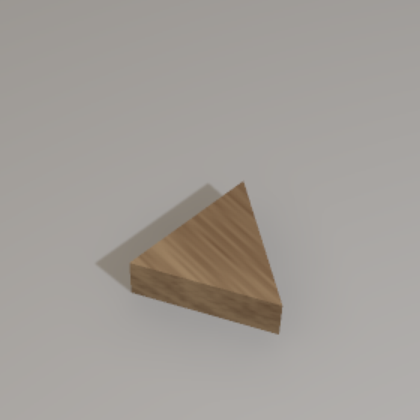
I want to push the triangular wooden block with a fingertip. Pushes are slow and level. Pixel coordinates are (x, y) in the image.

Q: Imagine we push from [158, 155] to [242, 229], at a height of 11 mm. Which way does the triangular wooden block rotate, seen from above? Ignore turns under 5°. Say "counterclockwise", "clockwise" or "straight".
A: clockwise
